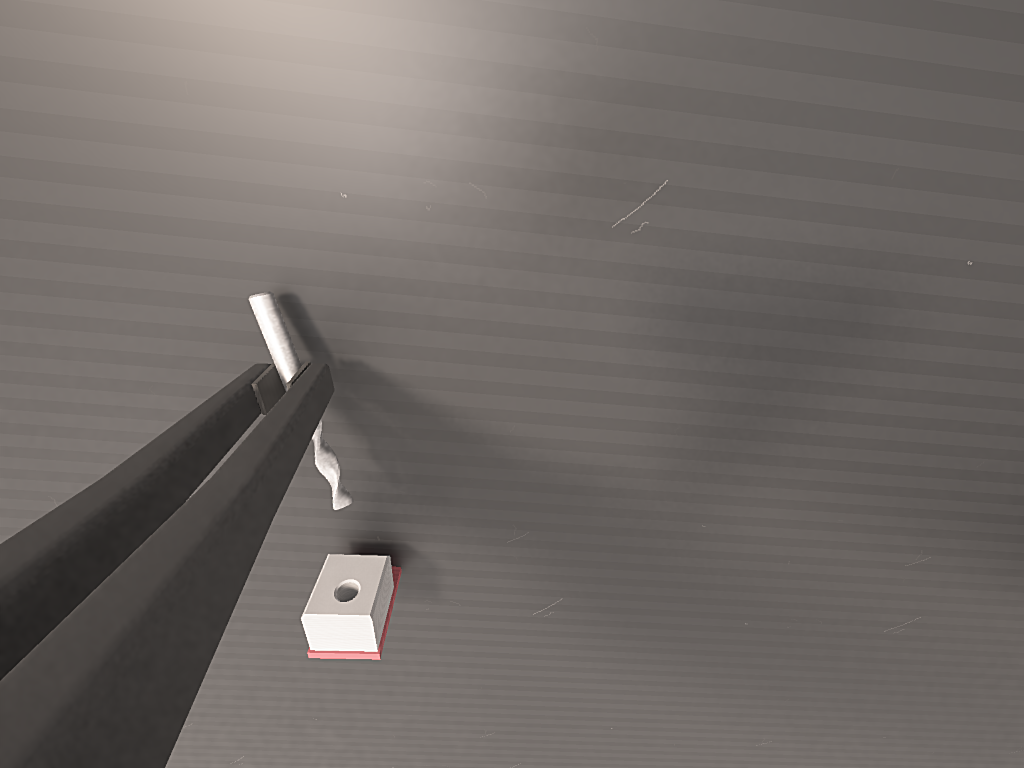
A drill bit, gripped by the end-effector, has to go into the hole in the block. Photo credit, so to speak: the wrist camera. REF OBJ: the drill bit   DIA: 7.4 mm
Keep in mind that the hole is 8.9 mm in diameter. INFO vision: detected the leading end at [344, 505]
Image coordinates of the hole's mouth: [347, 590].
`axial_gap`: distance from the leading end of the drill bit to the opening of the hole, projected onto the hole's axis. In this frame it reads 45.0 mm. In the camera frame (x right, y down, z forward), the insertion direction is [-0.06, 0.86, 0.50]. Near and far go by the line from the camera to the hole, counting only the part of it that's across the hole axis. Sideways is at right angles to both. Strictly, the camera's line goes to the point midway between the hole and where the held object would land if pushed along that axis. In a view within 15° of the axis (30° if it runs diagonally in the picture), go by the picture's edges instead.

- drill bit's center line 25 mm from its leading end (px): [320, 446]
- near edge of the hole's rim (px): [348, 599]
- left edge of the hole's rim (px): [335, 594]
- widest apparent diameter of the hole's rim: 24 px
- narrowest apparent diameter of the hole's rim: 17 px
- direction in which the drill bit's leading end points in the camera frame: [0.22, 0.93, 0.30]
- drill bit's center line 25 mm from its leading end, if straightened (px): [334, 452]
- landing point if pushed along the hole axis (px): [358, 581]
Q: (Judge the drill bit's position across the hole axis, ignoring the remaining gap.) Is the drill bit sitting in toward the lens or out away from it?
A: out
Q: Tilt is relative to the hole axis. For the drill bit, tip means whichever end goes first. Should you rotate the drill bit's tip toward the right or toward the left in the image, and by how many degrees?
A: Toward the left, 9.0°
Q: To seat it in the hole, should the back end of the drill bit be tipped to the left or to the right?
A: right
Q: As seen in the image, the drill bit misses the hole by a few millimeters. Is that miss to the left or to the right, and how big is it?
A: To the right, 4.8 mm
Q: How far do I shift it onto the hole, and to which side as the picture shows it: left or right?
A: 4.8 mm to the left
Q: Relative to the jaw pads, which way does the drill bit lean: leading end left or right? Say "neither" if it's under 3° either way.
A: right
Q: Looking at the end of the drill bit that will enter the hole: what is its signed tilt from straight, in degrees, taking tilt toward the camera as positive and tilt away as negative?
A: 18.2°
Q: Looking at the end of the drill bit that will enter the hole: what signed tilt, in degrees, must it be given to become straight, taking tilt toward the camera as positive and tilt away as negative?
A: -18.2°
